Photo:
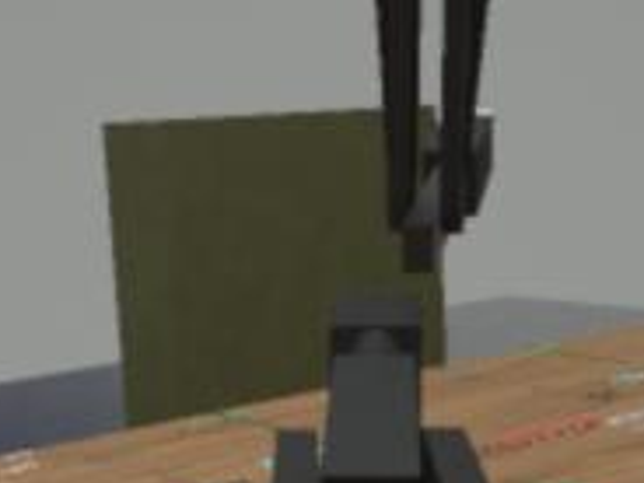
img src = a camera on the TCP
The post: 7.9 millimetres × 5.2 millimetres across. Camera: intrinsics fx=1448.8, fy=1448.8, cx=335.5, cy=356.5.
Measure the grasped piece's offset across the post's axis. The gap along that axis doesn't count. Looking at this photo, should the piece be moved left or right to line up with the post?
It should be moved left.
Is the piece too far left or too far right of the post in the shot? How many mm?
Right, 1.1 mm
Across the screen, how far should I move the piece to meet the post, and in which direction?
1.1 mm to the left
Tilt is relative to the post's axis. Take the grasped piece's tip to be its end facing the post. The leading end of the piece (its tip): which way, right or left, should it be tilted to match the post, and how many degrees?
Right, 7°
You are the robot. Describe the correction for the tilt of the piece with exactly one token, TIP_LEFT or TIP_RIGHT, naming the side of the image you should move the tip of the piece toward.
TIP_RIGHT
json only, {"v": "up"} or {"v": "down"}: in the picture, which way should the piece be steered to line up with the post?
{"v": "down"}
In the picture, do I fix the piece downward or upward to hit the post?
Fix it downward in the picture.
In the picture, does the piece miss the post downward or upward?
It misses upward in the picture.
